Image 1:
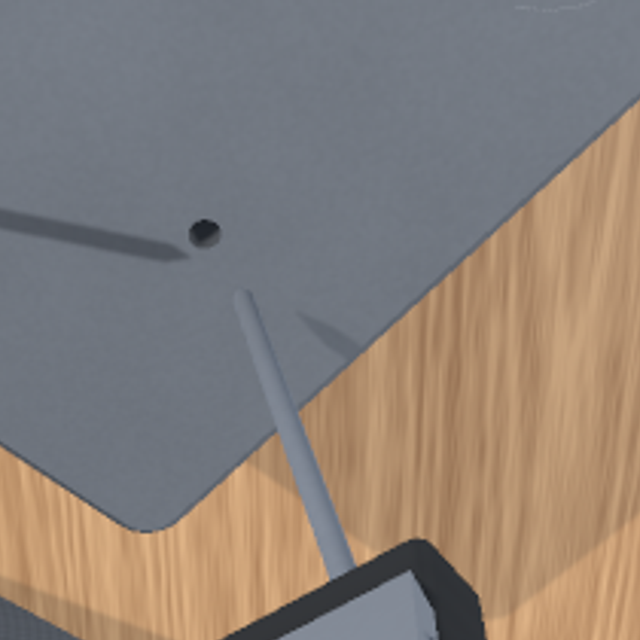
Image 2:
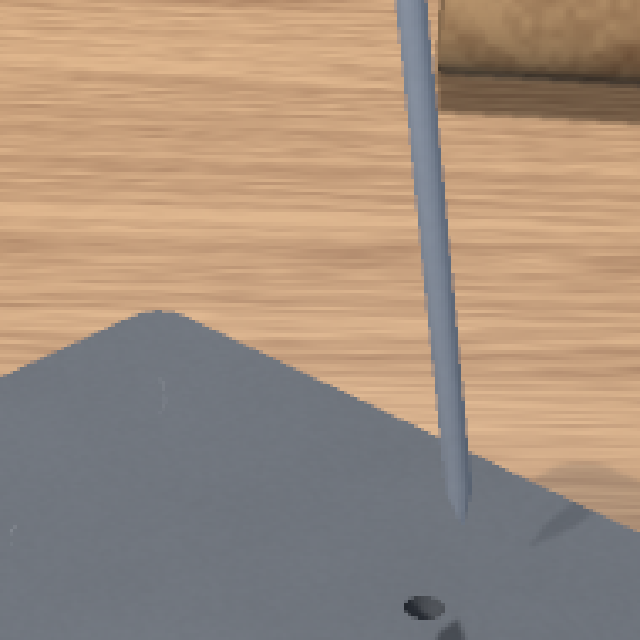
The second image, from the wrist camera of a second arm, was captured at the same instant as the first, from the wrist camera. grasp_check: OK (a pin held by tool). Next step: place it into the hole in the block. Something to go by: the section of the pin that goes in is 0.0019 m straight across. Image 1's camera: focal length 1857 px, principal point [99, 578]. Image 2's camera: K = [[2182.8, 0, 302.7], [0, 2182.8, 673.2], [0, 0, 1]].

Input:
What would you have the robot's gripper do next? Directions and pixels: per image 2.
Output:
Swing the pin's rear end 10.0° right and 3.0° toward the camera, pivoting on its tip. Shift the pin 2.1 mm left and 3.1 mm toward the camera. Then slide it straight in.
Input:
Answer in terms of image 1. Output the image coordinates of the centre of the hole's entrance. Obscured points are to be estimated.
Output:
[204, 234]
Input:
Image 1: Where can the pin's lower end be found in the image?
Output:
[239, 288]
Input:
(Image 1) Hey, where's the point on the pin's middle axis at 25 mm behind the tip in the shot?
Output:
[282, 405]
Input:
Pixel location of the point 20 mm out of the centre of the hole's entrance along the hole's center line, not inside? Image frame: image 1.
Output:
[216, 355]
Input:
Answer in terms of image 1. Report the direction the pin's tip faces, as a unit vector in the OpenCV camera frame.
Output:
[-0.07, -0.50, 0.86]
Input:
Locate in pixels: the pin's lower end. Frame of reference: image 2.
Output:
[462, 524]
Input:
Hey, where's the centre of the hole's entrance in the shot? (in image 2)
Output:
[424, 607]
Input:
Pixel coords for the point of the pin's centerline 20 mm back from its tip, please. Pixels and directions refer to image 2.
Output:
[436, 264]
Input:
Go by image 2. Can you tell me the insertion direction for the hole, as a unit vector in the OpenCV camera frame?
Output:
[-0.04, 0.80, 0.60]
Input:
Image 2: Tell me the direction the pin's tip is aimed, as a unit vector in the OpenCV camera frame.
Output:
[0.12, 0.83, 0.54]
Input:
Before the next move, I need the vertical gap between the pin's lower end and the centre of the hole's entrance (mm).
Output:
5.5
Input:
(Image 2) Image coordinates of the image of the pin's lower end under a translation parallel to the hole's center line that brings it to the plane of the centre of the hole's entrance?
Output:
[455, 586]
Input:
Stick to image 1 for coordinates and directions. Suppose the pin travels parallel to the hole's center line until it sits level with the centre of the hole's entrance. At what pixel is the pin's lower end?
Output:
[235, 257]
